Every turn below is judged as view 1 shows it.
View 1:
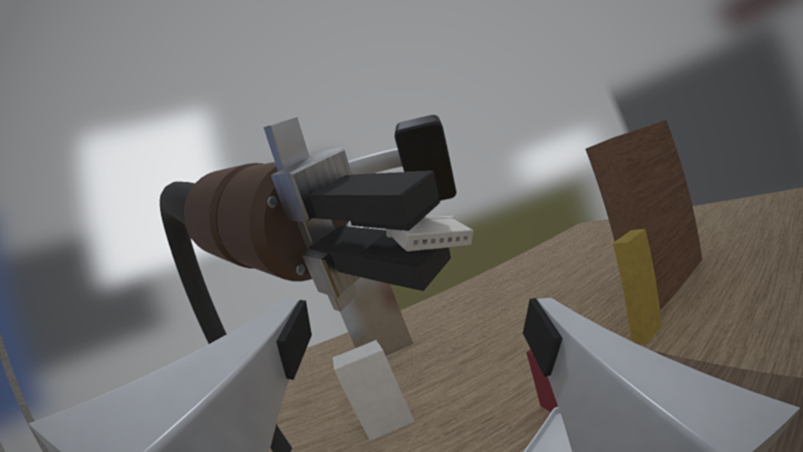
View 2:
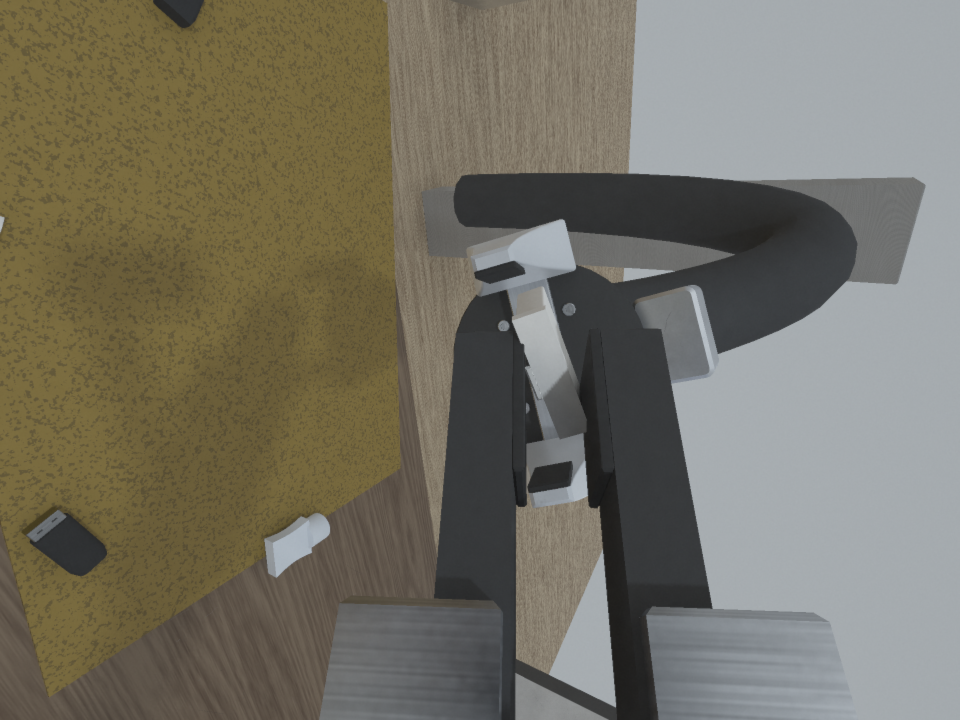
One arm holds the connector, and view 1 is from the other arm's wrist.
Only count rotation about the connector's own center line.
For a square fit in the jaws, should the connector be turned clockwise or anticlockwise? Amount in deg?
anticlockwise, 19 degrees
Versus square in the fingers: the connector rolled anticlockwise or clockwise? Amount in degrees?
clockwise, 19 degrees
